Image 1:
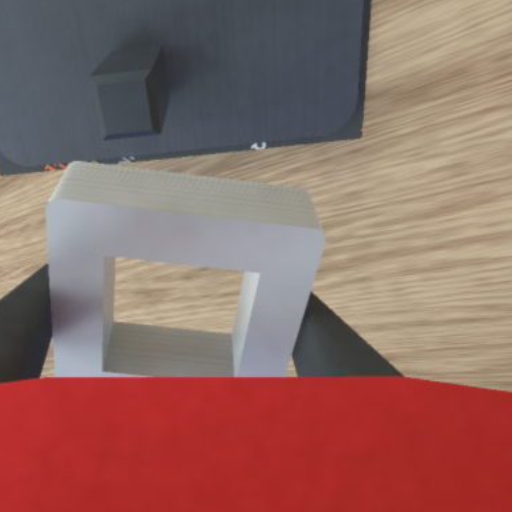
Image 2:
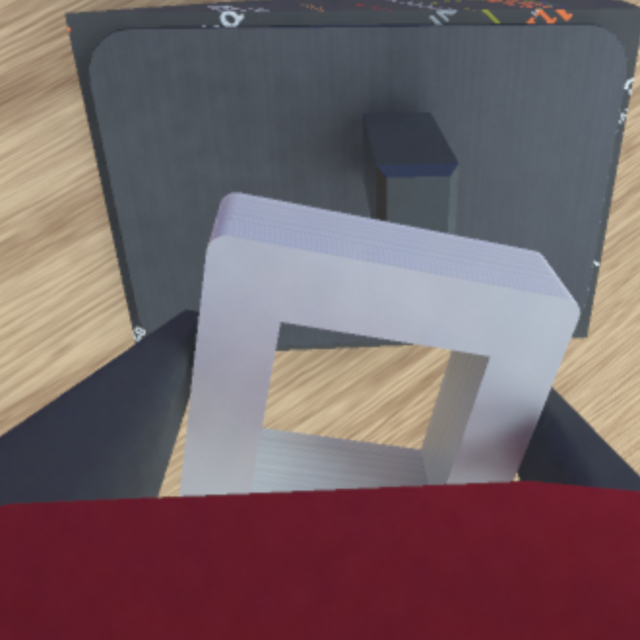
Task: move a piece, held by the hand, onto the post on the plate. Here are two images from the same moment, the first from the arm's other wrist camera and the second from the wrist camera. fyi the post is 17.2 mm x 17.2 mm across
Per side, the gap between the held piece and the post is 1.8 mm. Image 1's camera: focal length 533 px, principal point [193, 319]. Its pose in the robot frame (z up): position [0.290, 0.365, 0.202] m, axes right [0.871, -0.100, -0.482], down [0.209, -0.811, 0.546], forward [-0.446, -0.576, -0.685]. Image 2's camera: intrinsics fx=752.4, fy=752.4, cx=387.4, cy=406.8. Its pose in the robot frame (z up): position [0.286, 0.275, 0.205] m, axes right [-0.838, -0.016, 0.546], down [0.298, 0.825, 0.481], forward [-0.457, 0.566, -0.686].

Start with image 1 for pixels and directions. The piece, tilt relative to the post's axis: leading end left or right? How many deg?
0.7° left

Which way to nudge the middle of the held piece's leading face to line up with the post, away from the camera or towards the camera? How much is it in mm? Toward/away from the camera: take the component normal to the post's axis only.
2 mm towards

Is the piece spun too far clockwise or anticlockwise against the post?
clockwise

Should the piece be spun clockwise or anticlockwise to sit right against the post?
anticlockwise
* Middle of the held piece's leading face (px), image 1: [179, 277]
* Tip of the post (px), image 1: [125, 108]
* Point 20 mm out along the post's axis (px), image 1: [114, 128]
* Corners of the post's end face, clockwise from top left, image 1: [96, 85], [144, 79], [152, 129], [106, 134]
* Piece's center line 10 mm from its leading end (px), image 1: [176, 314]
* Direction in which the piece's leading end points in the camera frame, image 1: [0.02, -0.61, 0.80]
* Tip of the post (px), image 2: [417, 208]
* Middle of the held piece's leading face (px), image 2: [357, 366]
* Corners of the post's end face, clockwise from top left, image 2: [386, 177], [450, 176], [447, 236], [386, 238]
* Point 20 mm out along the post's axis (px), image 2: [431, 245]
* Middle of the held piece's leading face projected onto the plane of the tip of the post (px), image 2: [334, 164]
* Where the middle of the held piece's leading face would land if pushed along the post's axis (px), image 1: [191, 136]
